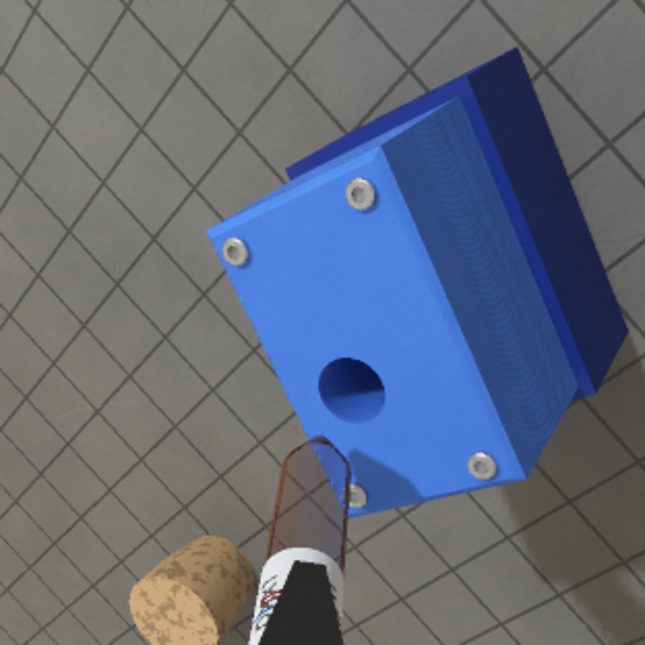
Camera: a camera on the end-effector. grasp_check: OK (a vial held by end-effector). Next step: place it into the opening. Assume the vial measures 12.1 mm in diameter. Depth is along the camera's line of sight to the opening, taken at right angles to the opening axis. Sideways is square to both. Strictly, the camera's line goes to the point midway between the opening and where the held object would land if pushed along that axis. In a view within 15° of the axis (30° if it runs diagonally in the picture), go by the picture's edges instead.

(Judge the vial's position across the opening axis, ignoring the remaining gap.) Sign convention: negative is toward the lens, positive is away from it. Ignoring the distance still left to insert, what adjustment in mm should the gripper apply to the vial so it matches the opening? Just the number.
-6.8

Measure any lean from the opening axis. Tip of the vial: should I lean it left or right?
Right.

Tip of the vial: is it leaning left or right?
Left.

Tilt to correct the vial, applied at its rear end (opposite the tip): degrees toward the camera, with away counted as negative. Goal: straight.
-12.2°

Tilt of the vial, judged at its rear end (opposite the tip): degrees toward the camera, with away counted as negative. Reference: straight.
12.2°
